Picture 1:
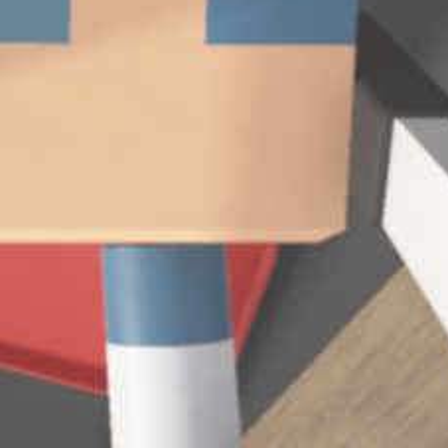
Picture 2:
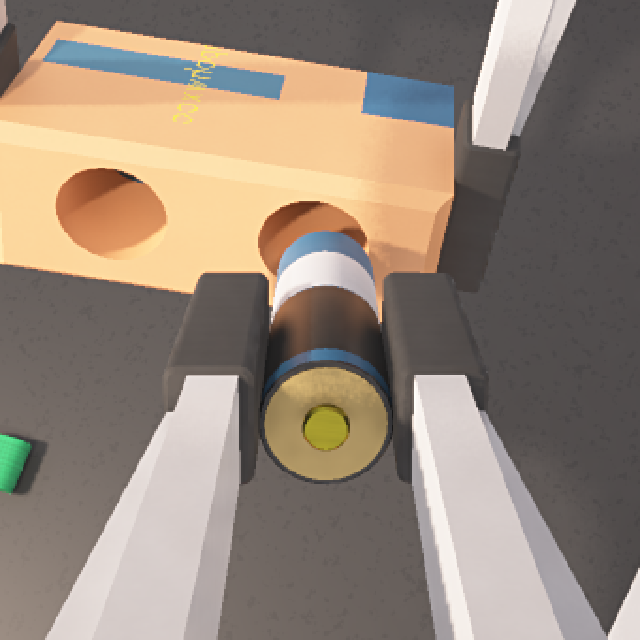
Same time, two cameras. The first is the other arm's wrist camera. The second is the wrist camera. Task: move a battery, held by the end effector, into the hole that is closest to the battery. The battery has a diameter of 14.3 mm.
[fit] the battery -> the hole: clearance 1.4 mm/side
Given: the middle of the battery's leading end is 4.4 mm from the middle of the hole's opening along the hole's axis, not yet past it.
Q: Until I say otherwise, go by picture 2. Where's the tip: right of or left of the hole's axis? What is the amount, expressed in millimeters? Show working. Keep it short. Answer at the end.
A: Tip at [325, 275], hole at [313, 247]
Gap along the axis ≈ 4.4 mm
Pushed straight in, it lands at [328, 258]
Its miss has a component of 16.8 px right
Scale that way ≈ 6.54 px/mm
Offset = 16.8 / 6.54 = 2.6 mm
Answer: right, 2.6 mm
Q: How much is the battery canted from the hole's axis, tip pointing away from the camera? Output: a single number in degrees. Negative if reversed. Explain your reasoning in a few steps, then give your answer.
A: If it were straight, the battery would be seen about 38° from end-on
It's seen about 18° from end-on
Its back end leans 38 - 18 = 20° toward the camera, so its tip points away from the camera
Answer: 20
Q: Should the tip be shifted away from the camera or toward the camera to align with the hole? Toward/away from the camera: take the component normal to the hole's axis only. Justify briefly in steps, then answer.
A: Picture 2: tip at [325, 275], hole at [313, 247]
Picture 1: tip at [162, 240], hole at [143, 208]
Let g be the gap along the axis, d the offset away from picture 2's camera, and s the offset to the right in picture 2
s ≈ 2.6 mm
In picture 2 it looks 3.9 mm out along the axis: 0.6 g + 0.8 d - 0.01 s = 3.9
In picture 1 it looks 3.4 mm out along the axis: 0.94 g - 0.34 d - 0.05 s = 3.4
Solving: g = 4.4 mm, d = 1.6 mm
Answer: toward
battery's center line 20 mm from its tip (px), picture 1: [175, 422]
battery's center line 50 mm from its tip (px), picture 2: [326, 424]
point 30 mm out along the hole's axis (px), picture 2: [287, 384]
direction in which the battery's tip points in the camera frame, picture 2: [-0.04, -0.25, 0.97]
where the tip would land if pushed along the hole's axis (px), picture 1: [163, 203]
